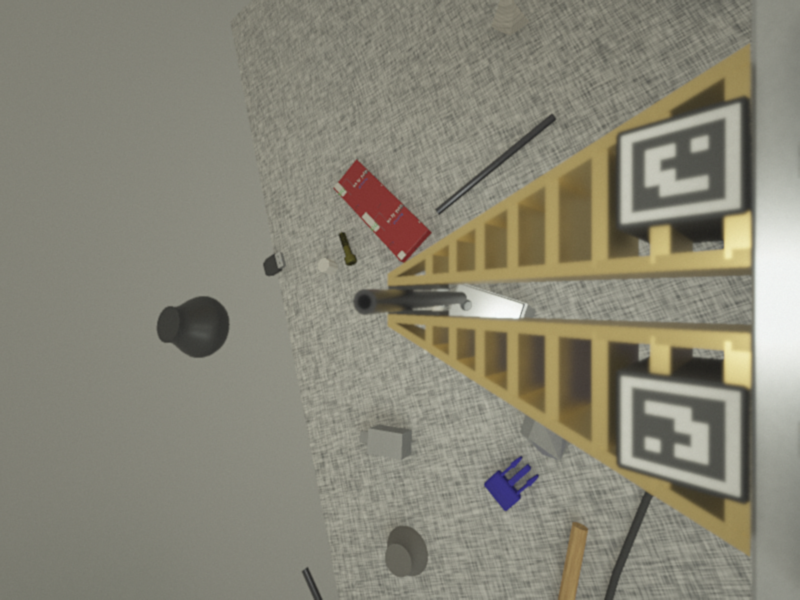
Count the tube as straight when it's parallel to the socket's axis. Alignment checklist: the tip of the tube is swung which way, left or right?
right

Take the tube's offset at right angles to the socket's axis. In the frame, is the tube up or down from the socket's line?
It's up from the line in the frame.

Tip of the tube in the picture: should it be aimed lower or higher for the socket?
lower

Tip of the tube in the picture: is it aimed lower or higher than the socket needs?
higher

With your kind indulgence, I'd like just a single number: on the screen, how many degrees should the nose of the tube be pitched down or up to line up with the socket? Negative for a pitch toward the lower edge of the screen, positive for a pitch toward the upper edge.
-5°
